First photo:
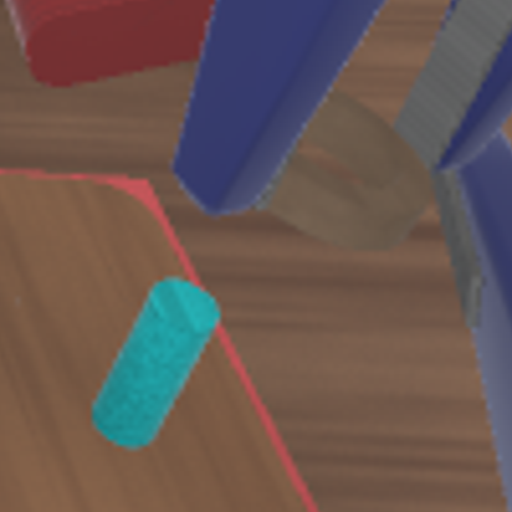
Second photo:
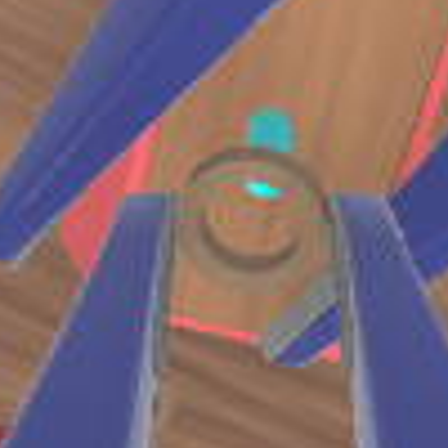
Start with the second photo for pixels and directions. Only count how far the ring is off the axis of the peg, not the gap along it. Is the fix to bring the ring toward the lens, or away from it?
Away from the lens, 4.5 mm.
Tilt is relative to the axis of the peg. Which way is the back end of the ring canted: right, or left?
It's canted left.
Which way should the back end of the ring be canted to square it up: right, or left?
It should be canted right.
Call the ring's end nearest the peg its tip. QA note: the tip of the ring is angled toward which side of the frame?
Right
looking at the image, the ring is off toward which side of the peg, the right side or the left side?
the left side
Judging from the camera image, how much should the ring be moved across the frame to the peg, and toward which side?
1.7 mm toward the right
